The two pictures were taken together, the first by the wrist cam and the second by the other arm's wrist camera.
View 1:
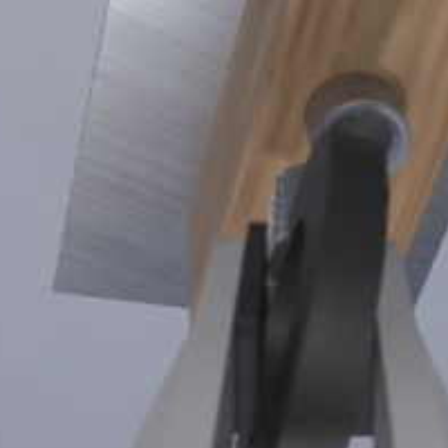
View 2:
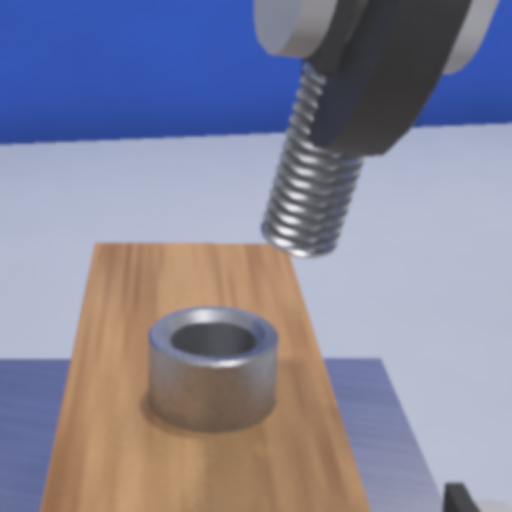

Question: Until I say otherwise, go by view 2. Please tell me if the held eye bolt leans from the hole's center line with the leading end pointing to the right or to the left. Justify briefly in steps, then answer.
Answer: Leading end at (297, 238)
20 mm back along its center line: (343, 87)
If it were straight, that would be at (307, 75)
The difference has a component of 34.6 px to the right
At about 8.89 px/mm, that's 34.6 / 8.89 = 3.9 mm
Its rear end leans asin(3.9 / 20) = 11° that way, so its leading end points to the left
Answer: left
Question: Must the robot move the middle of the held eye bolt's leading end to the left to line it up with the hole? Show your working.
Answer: Leading end at (297, 238), hole at (213, 332)
Gap along the axis ≈ 11.7 mm
Pushed straight in, it lands at (292, 323)
Its miss has a component of 78.5 px to the right
Scale that way ≈ 7.91 px/mm
Offset = 78.5 / 7.91 = 9.9 mm
Answer: yes
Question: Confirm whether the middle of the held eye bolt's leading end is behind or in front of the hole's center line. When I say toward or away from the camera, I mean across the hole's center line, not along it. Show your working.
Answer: View 2: leading end at (297, 238), hole at (213, 332)
View 1: leading end at (305, 192), hole at (361, 145)
Let g be the gap along the axis, d the offset away from view 2's camera, and s the offset to the right in view 2
s ≈ 9.9 mm
In view 2 it looks 11.8 mm out along the axis: 0.89 g + 0.45 d - 0.02 s = 11.8
In view 1 it looks -10.0 mm across the axis (right is positive): -0.61 d - 0.79 s = -10.0
Solving: g = 11.7 mm, d = 3.6 mm
Answer: behind
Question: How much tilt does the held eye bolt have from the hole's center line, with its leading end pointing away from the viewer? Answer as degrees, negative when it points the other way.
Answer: +9
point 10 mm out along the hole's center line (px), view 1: (373, 182)
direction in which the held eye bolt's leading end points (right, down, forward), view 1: [0.01, -0.25, 0.97]
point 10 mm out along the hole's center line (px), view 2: (215, 258)
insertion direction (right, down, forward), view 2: [-0.02, 0.91, 0.40]
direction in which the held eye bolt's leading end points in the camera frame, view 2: [-0.21, 0.82, 0.54]
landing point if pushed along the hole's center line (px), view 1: (296, 148)
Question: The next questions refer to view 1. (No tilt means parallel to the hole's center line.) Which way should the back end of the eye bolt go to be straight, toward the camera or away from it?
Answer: Away from the camera, by 14°.
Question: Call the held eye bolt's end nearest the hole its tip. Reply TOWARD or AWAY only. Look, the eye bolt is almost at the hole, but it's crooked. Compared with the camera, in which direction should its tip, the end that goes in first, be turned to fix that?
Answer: TOWARD
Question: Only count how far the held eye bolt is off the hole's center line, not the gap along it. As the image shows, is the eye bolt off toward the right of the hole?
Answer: No
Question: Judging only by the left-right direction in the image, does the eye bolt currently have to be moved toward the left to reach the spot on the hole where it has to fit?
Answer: No
